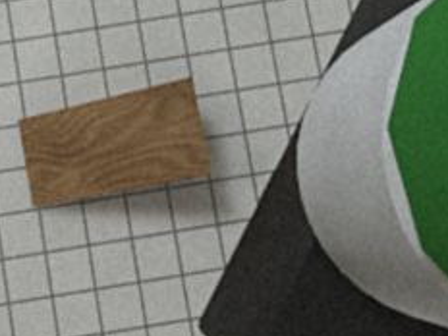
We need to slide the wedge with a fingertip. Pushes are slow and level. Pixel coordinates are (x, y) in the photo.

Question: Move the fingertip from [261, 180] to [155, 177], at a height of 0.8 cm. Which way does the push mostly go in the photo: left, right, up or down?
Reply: left

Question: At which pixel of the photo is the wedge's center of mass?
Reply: [132, 142]

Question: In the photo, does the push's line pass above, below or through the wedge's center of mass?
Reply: Below it

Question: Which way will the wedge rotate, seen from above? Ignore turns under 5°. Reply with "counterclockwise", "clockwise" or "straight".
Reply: clockwise
